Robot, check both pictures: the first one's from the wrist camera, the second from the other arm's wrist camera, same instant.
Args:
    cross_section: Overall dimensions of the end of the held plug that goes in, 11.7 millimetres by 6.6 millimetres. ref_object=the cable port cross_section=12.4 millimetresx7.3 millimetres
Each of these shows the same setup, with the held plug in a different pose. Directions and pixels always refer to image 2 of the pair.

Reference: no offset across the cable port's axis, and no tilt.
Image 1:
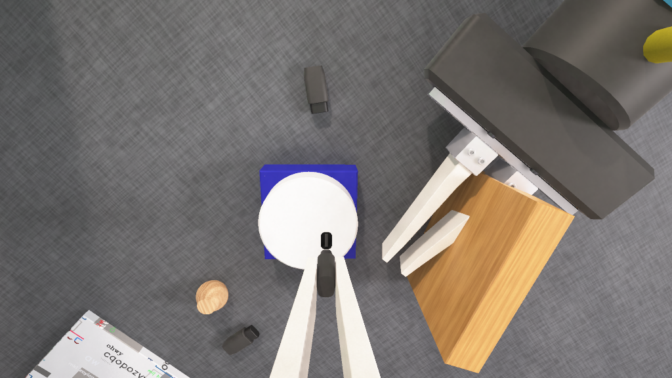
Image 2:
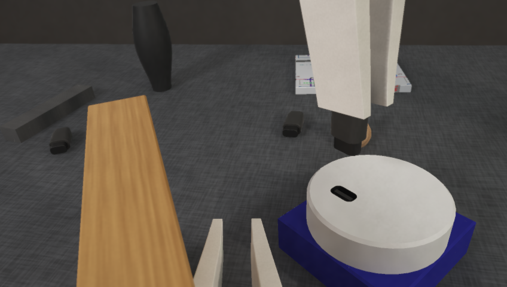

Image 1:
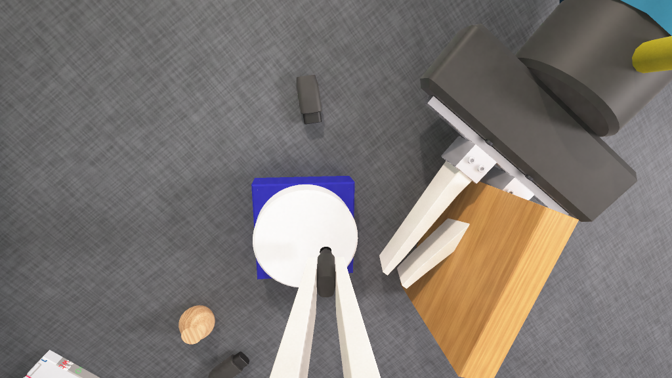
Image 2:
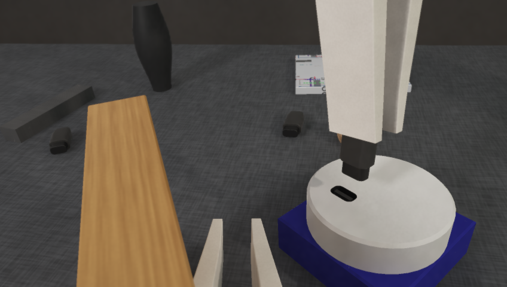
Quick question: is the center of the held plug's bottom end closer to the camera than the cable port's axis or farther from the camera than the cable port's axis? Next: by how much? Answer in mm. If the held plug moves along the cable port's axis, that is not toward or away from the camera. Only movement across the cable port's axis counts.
closer, 2 mm
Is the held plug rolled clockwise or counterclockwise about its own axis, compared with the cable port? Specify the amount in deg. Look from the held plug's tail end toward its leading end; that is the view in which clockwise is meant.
0 deg
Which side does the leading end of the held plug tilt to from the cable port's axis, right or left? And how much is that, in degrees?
left, 2 deg
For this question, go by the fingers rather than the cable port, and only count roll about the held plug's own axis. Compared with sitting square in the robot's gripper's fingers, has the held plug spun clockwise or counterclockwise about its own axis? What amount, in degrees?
0 deg
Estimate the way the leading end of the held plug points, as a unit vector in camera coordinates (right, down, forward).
[0.00, 0.90, 0.44]

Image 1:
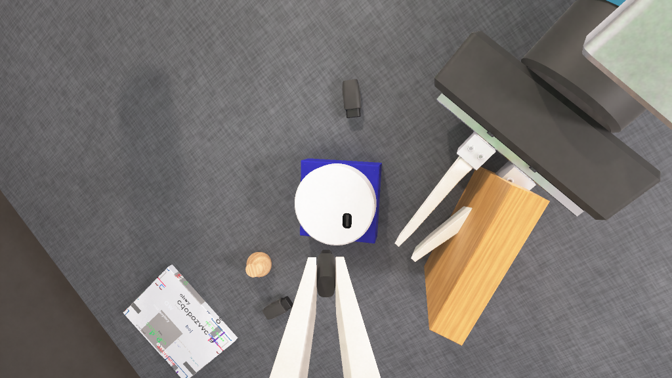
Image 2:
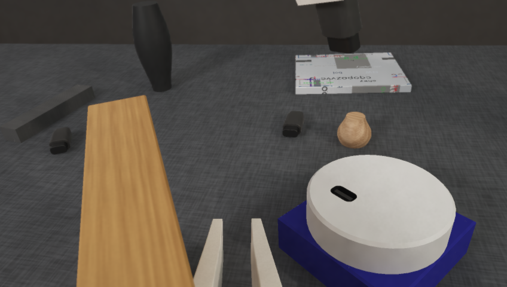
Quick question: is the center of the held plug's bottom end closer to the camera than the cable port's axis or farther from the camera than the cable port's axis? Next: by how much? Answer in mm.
farther, 1 mm
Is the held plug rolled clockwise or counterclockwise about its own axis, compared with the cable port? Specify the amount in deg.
counterclockwise, 1 deg
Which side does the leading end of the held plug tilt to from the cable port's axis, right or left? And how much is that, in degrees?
right, 13 deg
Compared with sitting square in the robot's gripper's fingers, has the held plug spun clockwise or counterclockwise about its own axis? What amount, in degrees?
0 deg
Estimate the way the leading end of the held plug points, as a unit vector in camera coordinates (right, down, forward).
[0.31, 0.76, 0.58]

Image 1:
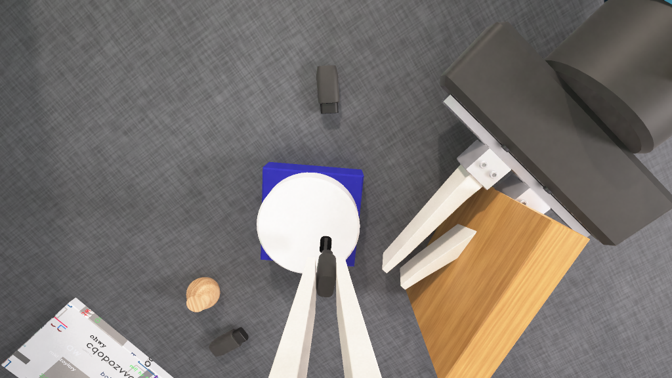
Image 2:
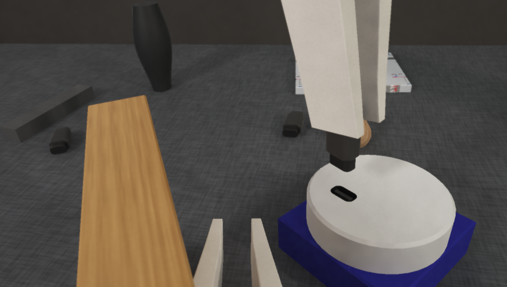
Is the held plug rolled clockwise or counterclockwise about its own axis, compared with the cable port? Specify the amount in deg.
clockwise, 5 deg
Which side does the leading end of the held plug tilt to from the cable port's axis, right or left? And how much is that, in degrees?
right, 2 deg
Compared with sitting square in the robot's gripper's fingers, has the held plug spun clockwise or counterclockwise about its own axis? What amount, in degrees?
clockwise, 9 deg
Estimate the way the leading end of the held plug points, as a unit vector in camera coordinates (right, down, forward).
[0.10, 0.84, 0.53]

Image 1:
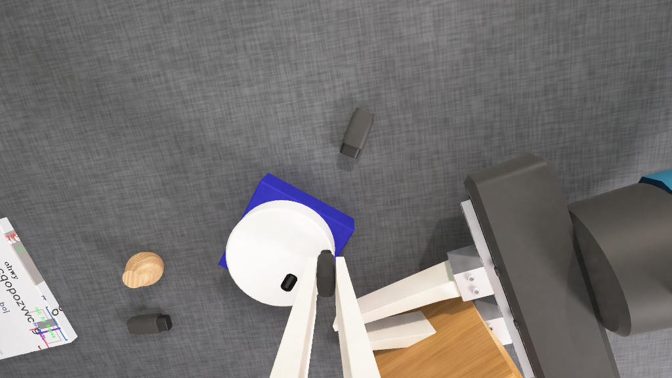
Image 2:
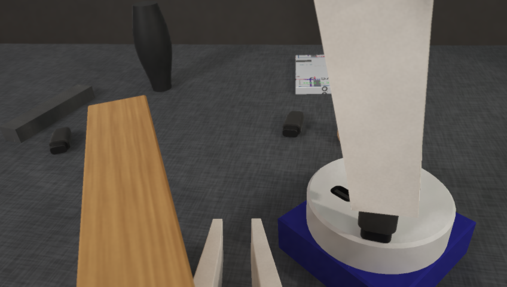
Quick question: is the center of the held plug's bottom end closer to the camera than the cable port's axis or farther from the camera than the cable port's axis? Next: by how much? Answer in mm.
closer, 24 mm
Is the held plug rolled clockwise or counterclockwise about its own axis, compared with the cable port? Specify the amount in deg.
counterclockwise, 30 deg
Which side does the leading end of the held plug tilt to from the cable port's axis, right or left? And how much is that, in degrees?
right, 1 deg
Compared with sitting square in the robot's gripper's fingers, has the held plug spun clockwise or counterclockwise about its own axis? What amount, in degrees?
counterclockwise, 2 deg
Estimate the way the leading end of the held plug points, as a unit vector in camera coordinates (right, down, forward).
[0.10, 0.81, 0.57]

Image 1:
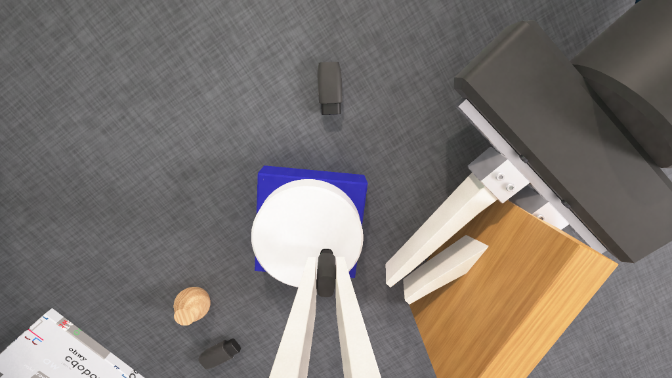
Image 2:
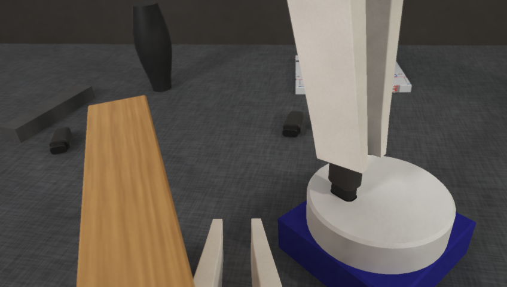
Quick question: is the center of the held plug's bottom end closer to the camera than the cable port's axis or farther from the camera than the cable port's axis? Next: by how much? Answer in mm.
0 mm
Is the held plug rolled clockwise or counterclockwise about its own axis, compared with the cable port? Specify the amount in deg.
0 deg
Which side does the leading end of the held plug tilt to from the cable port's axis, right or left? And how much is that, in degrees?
0 deg
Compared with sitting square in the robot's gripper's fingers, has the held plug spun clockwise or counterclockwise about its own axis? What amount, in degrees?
clockwise, 5 deg
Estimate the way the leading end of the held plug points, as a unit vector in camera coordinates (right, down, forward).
[0.06, 0.84, 0.53]
